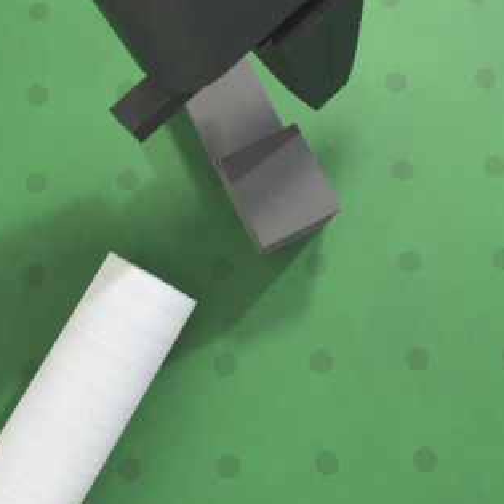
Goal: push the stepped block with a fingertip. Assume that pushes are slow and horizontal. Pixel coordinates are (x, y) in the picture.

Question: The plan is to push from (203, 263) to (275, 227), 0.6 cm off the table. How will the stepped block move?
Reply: It slides, and turns counterclockwise by about 15° (seen from above).
